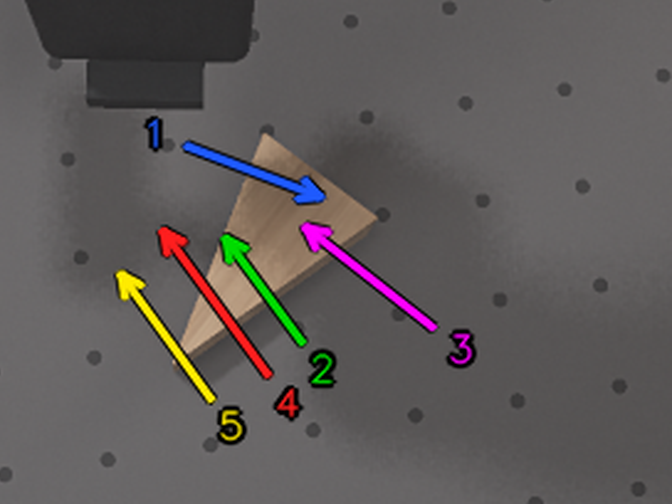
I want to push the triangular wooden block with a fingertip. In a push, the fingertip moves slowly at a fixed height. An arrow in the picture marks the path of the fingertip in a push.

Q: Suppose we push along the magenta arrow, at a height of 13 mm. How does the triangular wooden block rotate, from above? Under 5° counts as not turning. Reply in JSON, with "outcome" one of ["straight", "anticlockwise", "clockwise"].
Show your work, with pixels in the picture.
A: The push goes from (432, 327) to (306, 227).
In the picture, it goes mostly left.
The center of mass is at (269, 246).
The push's line passes above the center of mass.
Pushing left, above the center of mass, turns it counterclockwise.
Answer: {"outcome": "anticlockwise"}
